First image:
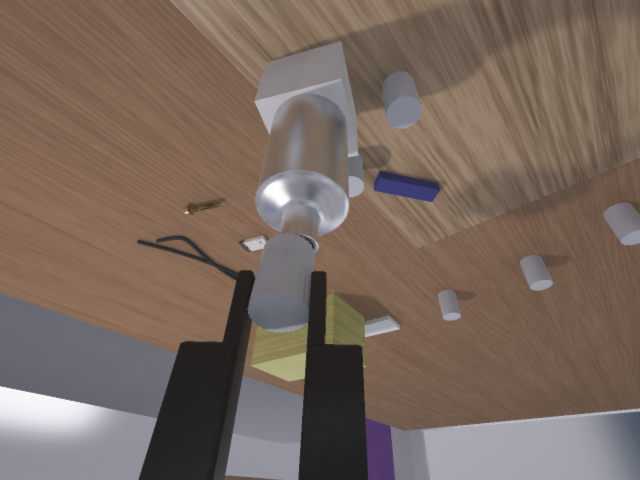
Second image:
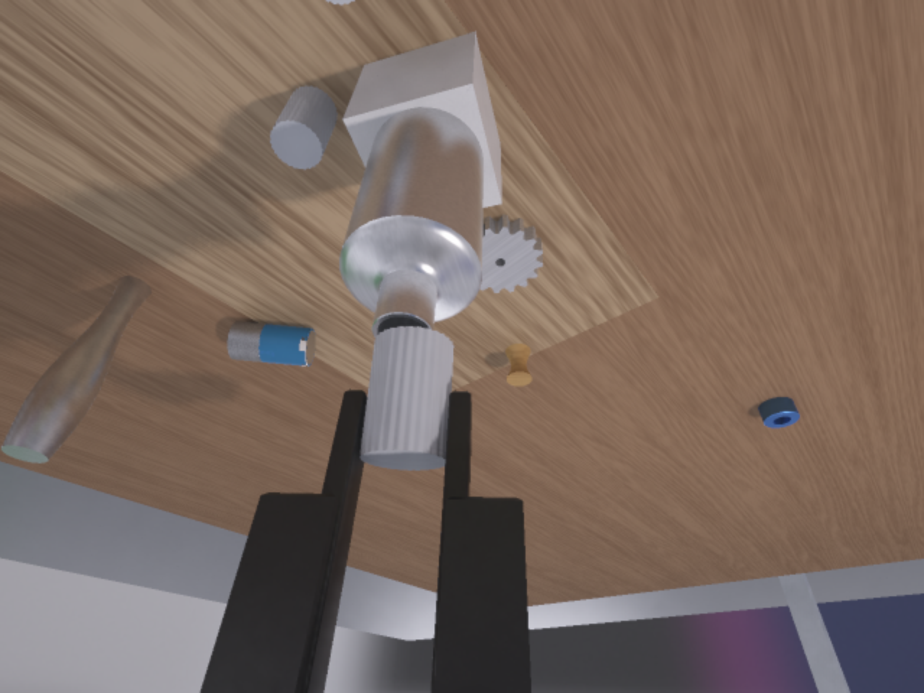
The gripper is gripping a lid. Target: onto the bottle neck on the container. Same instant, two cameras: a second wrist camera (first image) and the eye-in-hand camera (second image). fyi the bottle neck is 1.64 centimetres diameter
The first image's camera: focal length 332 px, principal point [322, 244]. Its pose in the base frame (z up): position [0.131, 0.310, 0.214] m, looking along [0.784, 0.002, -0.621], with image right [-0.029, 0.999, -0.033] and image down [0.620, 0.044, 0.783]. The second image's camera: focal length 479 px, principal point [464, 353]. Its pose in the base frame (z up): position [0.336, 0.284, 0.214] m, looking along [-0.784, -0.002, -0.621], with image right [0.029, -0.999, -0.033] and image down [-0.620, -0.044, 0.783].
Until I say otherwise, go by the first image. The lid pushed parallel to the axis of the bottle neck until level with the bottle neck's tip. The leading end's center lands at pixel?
[289, 246]
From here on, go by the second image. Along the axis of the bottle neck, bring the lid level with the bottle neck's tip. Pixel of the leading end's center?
[415, 334]
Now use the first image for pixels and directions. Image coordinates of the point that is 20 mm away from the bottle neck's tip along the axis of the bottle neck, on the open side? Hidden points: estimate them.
[294, 289]
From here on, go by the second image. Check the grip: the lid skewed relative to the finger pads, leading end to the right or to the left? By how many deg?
0°
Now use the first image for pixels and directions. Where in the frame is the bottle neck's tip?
[298, 247]
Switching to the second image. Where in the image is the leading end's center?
[414, 345]
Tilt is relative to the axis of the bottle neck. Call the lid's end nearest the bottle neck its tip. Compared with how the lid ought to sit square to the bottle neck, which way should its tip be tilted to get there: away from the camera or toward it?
Away from the camera
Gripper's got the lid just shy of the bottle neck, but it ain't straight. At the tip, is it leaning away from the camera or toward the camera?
Toward
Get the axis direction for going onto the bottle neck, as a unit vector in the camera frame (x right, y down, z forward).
[0.03, -0.78, 0.62]
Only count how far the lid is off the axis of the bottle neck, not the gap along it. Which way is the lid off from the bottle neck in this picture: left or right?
right
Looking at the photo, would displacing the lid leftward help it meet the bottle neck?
Yes
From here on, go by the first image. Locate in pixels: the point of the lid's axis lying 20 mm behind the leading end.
[282, 290]
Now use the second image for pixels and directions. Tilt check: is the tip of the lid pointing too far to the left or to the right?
left
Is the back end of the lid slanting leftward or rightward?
It slants rightward.
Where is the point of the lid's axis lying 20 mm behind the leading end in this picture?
[407, 417]
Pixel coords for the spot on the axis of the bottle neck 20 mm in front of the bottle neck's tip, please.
[392, 396]
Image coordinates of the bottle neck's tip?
[402, 333]
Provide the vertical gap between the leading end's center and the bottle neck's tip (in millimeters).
3.6
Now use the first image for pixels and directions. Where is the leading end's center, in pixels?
[288, 253]
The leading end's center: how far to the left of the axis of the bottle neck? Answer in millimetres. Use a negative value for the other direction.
3.6
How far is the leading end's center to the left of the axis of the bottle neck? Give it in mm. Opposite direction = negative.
3.6
